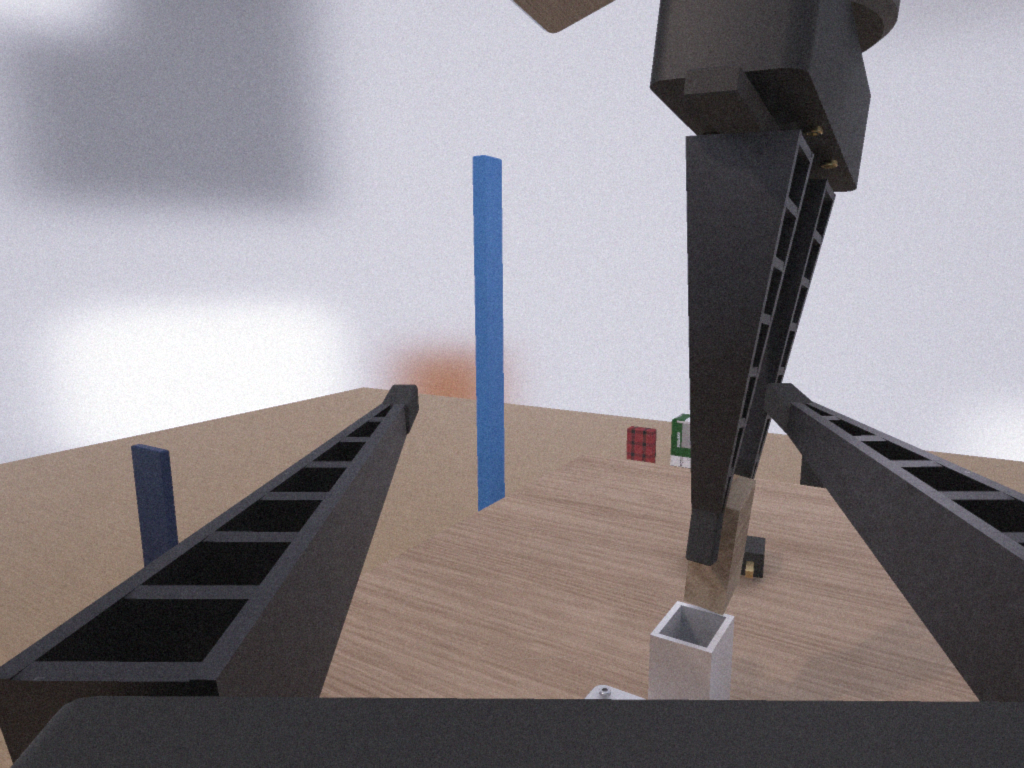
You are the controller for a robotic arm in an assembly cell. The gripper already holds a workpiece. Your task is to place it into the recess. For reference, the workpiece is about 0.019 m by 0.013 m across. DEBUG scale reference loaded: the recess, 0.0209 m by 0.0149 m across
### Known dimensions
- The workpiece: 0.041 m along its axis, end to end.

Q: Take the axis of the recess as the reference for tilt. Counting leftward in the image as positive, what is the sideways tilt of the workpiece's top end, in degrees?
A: -4°
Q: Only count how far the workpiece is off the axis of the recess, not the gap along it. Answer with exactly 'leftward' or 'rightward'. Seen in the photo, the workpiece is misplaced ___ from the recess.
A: rightward
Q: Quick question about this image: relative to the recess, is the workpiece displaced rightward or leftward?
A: It's displaced rightward.
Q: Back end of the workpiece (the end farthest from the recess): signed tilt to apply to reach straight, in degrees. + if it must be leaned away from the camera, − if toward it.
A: 15°
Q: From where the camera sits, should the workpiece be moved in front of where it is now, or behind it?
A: in front
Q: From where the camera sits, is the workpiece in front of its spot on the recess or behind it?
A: behind
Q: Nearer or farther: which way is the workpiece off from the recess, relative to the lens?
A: Farther
